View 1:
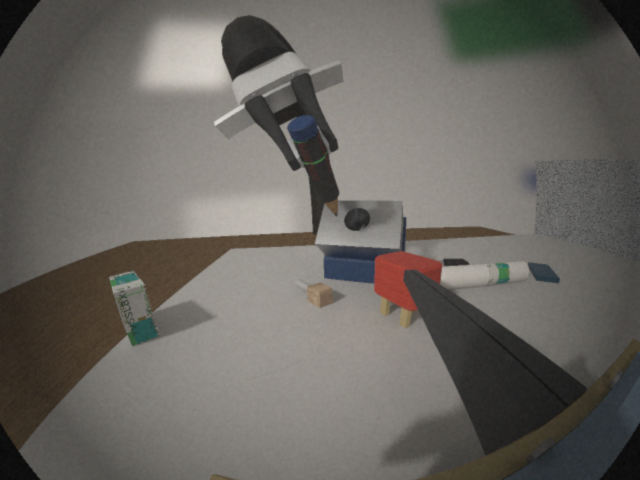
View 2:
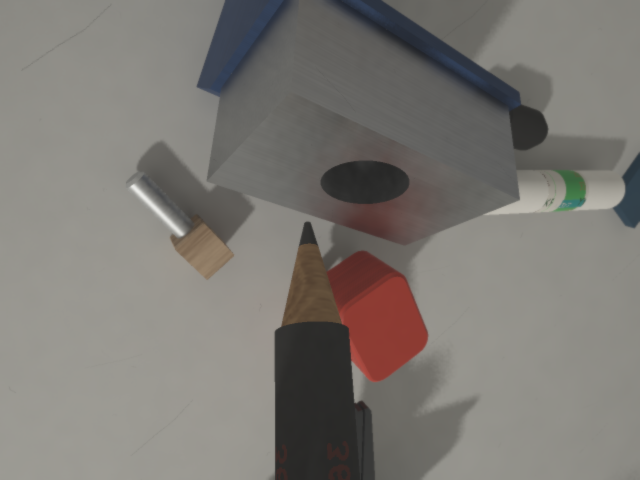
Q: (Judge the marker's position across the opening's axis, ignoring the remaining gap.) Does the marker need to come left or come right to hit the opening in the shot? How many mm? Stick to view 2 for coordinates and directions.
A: Right, 15 mm

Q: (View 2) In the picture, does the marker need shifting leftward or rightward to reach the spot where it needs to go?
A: It needs shifting rightward.

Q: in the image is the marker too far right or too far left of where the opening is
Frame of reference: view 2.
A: too far left

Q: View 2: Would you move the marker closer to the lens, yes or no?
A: No

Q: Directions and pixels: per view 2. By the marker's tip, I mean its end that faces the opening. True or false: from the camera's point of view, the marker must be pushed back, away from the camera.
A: True

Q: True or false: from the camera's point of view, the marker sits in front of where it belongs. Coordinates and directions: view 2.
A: True

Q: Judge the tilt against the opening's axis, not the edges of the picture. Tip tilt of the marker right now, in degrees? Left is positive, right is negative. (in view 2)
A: +5°

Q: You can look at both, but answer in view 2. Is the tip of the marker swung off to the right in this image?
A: No.

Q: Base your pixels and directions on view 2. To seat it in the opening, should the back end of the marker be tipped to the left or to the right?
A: left

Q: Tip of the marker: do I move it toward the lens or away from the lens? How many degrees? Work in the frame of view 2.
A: Toward the lens, 3°

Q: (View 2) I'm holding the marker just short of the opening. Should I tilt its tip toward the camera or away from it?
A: Toward the camera.
